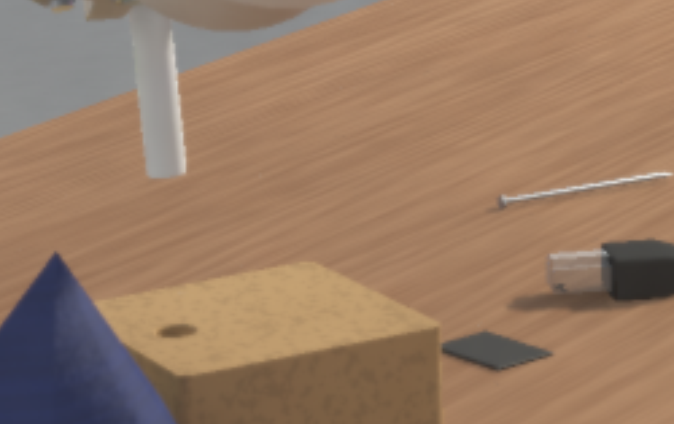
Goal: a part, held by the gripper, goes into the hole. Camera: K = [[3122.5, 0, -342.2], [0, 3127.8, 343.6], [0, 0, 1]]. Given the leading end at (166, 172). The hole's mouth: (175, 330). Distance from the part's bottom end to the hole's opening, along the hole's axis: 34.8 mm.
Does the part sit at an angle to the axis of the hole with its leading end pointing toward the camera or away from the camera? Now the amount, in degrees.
away, 1°

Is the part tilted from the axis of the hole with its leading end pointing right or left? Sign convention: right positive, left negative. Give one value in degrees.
3

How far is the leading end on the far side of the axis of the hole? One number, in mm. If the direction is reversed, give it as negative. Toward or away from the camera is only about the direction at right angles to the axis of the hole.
0

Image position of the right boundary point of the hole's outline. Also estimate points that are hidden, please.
(195, 329)

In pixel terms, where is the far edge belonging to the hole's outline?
(175, 324)

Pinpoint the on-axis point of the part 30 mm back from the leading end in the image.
(151, 33)

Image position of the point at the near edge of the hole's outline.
(175, 336)

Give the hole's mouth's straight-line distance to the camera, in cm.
67.3 cm

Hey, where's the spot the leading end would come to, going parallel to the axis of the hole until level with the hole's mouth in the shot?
(175, 330)

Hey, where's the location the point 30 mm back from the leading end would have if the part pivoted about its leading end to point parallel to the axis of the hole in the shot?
(158, 32)
